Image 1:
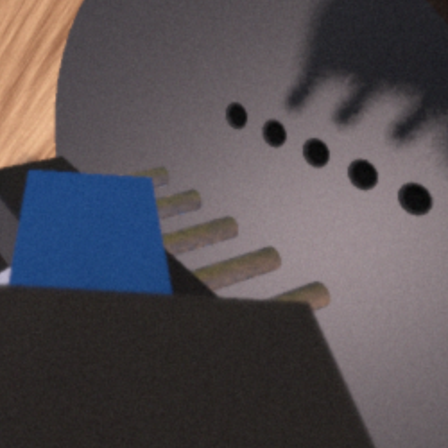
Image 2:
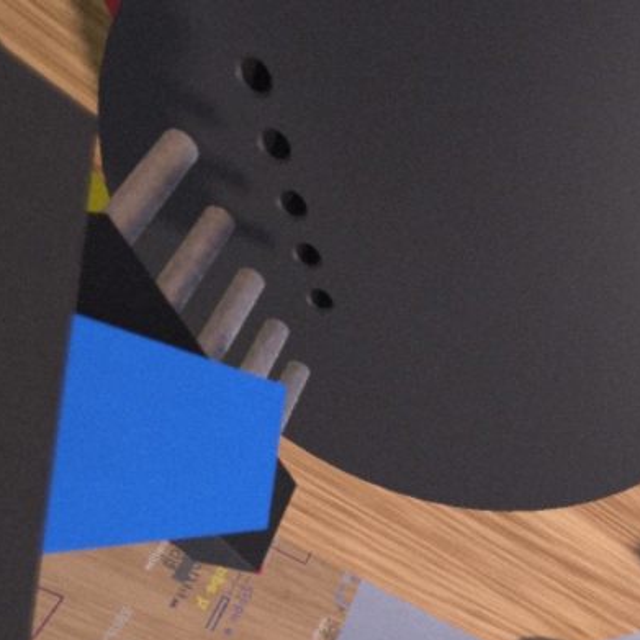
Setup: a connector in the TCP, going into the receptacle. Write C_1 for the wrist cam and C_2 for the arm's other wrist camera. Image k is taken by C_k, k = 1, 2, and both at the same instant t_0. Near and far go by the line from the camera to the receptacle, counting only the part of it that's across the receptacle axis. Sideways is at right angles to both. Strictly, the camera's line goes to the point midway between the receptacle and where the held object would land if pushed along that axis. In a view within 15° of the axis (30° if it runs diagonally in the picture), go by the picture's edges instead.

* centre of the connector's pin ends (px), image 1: x=230, y=227
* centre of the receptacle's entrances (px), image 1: x=315, y=152
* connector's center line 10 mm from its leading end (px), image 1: x=172, y=243
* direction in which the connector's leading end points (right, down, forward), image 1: [0.88, -0.16, 0.45]
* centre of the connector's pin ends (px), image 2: x=251, y=278
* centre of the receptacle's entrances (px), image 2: x=291, y=205
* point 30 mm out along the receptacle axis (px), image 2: x=182, y=334
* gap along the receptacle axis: 21.1 mm
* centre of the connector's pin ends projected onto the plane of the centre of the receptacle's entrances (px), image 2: x=320, y=192
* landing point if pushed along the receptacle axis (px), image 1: x=320, y=187
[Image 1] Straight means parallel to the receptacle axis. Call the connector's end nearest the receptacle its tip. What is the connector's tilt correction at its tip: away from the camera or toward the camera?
The tip needs 6° away from the camera.
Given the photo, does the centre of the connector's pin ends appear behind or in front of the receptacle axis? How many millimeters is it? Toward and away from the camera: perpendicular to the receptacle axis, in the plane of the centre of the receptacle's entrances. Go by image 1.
behind, 2.0 mm
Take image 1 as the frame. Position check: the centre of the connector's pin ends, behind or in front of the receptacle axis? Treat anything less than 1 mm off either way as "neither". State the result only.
behind
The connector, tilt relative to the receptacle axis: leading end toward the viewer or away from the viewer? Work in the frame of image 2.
toward
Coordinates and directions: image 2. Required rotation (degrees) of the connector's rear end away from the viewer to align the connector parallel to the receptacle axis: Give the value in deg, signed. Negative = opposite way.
-6
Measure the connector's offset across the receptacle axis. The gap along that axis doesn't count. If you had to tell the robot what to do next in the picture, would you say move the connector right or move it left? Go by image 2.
I'd say move it left.
